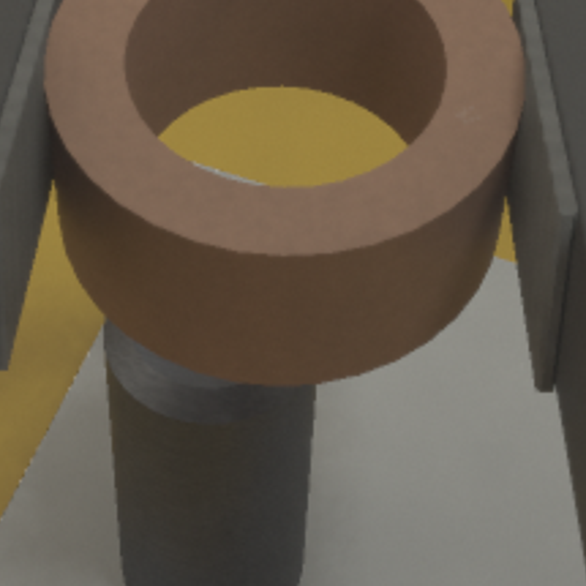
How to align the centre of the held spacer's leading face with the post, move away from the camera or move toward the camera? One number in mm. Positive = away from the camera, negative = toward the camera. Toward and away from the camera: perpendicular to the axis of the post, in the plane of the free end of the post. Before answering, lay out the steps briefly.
Lower end at [280, 198], post at [212, 315]
Gap along the axis ≈ 23.6 mm
Pushed straight on, it lands at [272, 383]
Its miss has a component of 67.2 px toward the camera
Scale that way ≈ 10.76 px/mm
Offset = 67.2 / 10.76 = 6.2 mm
Answer: 6.2
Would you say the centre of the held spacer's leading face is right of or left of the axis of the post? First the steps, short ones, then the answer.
Lower end at [280, 198], post at [212, 315]
Gap along the axis ≈ 23.6 mm
Pushed straight on, it lands at [272, 383]
Its miss has a component of 62.0 px right
Scale that way ≈ 12.69 px/mm
Offset = 62.0 / 12.69 = 4.9 mm
Answer: Right
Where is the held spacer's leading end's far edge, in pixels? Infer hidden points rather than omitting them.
[281, 35]
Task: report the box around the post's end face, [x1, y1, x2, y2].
[127, 247, 296, 388]
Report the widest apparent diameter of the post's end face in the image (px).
169 px
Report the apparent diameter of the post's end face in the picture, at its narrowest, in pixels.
140 px
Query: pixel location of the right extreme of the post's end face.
[296, 316]
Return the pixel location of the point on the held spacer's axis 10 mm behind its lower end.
[284, 104]
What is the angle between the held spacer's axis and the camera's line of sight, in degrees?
37°
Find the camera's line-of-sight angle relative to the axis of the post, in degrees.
34°
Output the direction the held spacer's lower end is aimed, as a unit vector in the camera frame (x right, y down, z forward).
[-0.05, 0.66, 0.75]
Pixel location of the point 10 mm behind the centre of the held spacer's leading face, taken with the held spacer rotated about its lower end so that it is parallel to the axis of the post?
[284, 104]
